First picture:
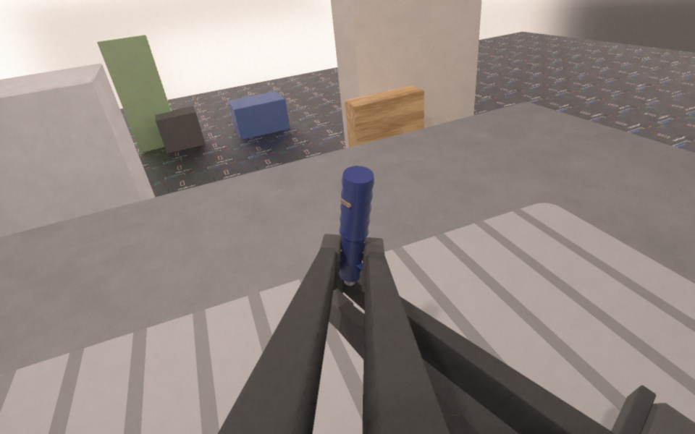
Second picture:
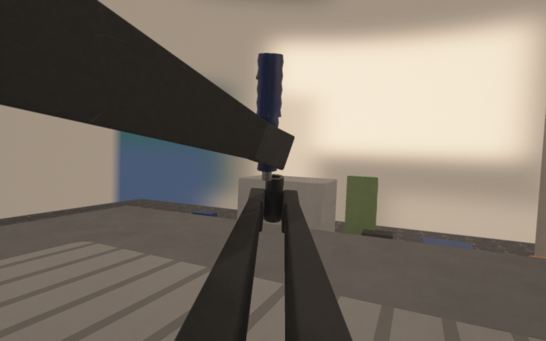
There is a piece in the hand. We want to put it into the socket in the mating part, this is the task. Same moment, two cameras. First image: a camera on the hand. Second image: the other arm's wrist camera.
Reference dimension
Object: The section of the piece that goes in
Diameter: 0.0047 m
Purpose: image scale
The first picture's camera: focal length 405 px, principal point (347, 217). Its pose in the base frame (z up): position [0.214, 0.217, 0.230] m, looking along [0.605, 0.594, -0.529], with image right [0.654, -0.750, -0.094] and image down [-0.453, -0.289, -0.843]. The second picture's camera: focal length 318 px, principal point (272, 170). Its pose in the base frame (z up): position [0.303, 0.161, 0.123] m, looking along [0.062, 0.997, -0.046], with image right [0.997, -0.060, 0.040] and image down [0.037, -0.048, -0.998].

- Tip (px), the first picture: (349, 281)
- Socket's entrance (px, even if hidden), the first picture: (335, 264)
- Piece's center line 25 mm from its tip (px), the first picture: (353, 240)
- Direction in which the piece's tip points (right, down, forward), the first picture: [-0.05, 0.76, 0.65]
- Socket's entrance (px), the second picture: (274, 176)
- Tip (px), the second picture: (266, 179)
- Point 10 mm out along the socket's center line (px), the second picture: (276, 157)
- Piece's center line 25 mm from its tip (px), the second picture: (268, 127)
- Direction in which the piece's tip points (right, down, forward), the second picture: [-0.04, 0.97, 0.25]
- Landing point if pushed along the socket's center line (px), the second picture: (266, 183)
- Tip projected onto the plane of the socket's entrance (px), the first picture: (349, 284)
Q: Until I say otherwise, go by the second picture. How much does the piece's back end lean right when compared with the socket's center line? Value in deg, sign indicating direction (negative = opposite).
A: -1
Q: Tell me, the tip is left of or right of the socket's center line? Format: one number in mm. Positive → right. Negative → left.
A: -4.0
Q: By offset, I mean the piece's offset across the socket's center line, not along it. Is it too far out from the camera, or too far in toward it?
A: Too far in toward the camera, 12.8 mm.
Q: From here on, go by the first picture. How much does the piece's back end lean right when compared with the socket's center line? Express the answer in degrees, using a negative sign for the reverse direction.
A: -1
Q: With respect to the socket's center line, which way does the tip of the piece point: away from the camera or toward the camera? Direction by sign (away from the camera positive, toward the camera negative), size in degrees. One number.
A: 0
